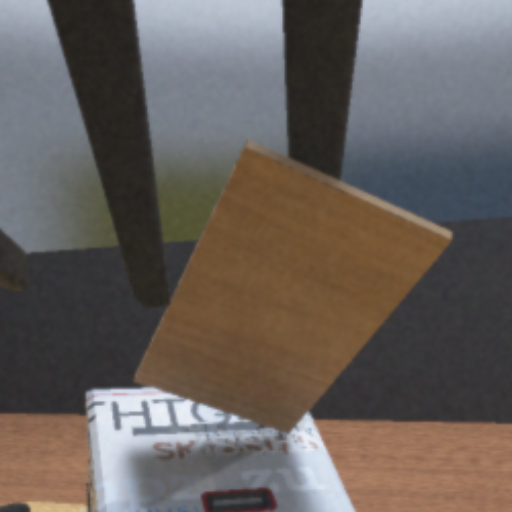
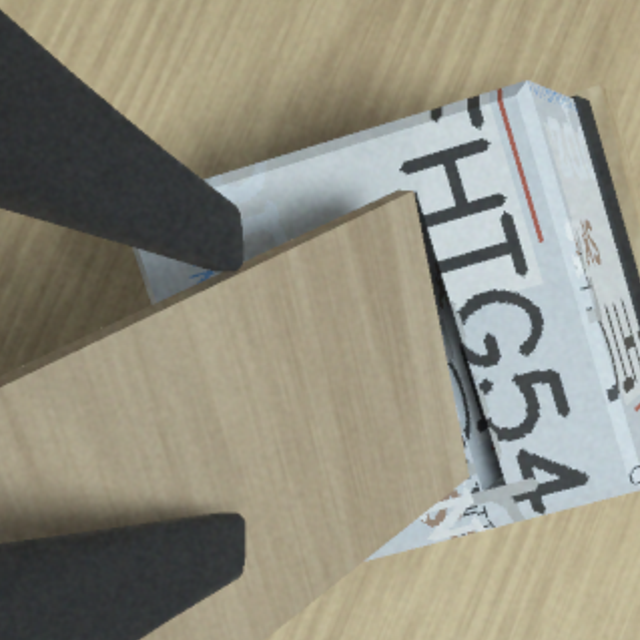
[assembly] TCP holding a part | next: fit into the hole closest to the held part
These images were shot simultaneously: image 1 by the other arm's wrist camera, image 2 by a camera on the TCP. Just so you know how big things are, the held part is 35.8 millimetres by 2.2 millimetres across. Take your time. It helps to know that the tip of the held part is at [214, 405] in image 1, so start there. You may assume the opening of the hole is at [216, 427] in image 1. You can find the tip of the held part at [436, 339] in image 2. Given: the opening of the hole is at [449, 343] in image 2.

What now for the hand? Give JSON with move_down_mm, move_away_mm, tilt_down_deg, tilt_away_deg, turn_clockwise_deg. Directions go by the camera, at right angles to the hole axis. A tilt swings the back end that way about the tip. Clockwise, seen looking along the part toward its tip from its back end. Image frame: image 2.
{"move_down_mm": 0.9, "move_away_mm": 0.4, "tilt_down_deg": -10, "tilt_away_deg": -25, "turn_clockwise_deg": -15}
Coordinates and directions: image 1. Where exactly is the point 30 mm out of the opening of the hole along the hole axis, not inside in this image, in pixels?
[227, 306]
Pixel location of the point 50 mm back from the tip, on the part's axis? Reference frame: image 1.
[310, 257]
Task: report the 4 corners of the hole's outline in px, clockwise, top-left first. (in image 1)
[131, 427], [294, 419], [298, 427], [132, 435]
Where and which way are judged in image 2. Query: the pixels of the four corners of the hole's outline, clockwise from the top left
[391, 198], [416, 190], [506, 485], [482, 491]
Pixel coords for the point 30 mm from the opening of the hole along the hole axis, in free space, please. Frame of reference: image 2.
[361, 372]
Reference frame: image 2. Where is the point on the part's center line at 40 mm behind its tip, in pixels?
[179, 502]
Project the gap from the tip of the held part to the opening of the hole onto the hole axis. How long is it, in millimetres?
5.7 mm
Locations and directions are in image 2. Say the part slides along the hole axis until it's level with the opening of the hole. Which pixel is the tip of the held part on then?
[450, 335]
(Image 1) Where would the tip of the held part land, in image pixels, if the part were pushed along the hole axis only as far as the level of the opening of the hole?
[212, 426]
